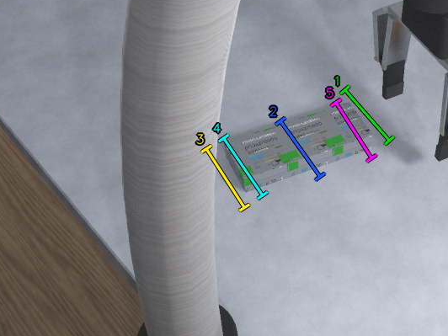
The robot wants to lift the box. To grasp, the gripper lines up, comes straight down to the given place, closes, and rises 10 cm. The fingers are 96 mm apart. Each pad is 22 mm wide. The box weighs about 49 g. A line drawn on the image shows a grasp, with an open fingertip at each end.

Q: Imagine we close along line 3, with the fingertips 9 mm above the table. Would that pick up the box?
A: No
